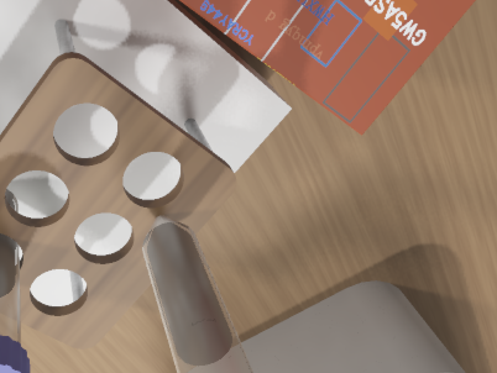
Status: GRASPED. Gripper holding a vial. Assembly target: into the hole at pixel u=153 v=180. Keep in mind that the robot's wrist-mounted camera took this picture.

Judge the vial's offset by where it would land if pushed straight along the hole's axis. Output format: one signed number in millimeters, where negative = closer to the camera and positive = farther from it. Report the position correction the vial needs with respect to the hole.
-15
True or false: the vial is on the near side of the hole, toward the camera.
False
